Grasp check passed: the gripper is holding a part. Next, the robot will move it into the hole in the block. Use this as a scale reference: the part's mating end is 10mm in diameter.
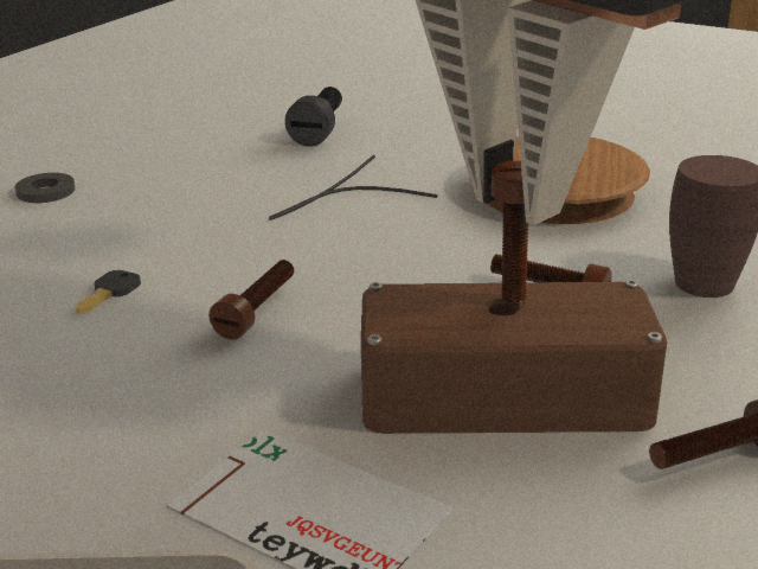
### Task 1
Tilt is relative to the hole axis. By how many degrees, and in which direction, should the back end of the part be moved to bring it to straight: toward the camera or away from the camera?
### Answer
3°, away from the camera
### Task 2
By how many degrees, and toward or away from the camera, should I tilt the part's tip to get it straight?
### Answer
3 degrees, toward the camera.
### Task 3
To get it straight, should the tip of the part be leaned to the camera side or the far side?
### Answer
Lean it 3° to the camera side.
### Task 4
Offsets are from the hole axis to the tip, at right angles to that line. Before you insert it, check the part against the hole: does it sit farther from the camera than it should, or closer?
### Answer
Farther
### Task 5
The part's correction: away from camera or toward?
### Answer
Toward the camera.
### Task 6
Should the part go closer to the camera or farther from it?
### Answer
Closer
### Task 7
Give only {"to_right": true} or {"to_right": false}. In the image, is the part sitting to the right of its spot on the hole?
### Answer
{"to_right": true}
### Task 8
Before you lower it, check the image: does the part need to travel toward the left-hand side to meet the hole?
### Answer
Yes
